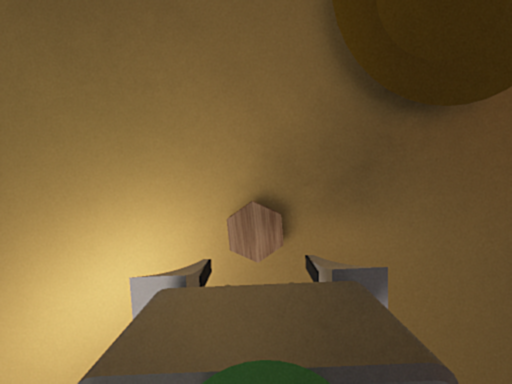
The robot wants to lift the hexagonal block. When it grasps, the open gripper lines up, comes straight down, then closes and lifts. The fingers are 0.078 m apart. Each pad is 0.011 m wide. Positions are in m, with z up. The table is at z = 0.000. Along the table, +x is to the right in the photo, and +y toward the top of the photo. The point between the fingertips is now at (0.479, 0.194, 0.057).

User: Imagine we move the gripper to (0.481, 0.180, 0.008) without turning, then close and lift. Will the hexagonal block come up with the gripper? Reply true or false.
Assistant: false

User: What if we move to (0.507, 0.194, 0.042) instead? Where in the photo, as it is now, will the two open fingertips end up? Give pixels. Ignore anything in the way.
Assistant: (245, 257) and (330, 254)

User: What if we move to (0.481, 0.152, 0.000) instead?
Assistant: (224, 278) and (292, 275)
